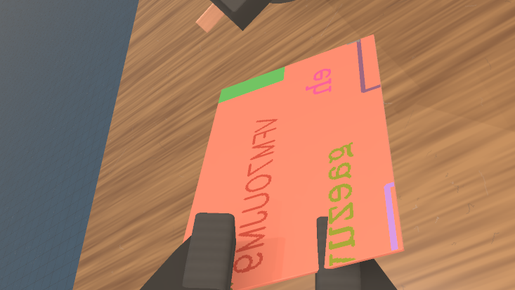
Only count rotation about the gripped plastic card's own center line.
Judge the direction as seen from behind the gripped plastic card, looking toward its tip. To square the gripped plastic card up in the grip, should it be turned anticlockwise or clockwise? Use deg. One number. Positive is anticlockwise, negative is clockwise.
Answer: -25.5

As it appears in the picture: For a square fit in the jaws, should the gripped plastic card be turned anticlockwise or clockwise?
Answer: clockwise

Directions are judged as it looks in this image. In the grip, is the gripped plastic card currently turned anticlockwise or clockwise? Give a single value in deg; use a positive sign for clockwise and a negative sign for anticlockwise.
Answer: -25.5
